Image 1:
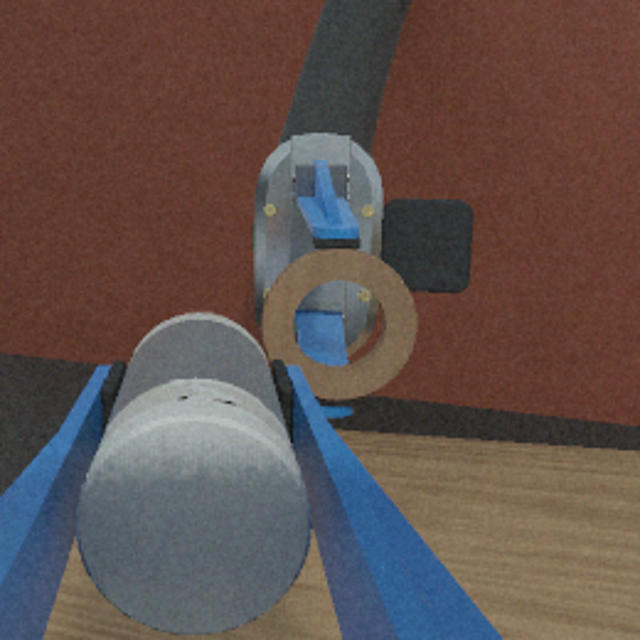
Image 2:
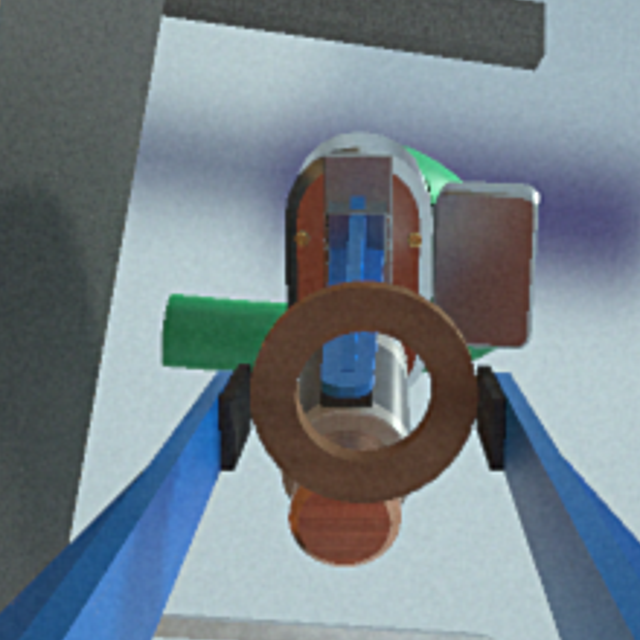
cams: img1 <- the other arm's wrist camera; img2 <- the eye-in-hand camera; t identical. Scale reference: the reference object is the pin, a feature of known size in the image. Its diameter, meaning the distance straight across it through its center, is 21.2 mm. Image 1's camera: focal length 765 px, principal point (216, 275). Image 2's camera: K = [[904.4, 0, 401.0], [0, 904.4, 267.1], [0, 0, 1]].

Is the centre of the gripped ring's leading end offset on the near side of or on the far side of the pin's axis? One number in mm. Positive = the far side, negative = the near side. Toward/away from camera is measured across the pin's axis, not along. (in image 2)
-32.5

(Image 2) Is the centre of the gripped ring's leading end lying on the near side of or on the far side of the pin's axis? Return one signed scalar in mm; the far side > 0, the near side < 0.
-32.5

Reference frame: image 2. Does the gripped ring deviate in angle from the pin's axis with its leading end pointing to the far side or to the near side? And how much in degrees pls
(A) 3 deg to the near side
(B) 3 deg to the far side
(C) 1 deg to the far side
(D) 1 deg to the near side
B
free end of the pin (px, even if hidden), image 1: (199, 355)
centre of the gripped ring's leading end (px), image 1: (339, 326)
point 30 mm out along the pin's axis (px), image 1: (200, 325)
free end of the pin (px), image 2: (344, 524)
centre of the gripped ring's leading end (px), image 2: (364, 388)
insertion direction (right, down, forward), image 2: [-0.03, -0.27, 0.96]
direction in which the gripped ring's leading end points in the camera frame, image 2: [-0.04, -0.21, 0.98]
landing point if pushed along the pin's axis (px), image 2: (365, 360)
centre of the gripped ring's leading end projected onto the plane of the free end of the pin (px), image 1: (348, 338)
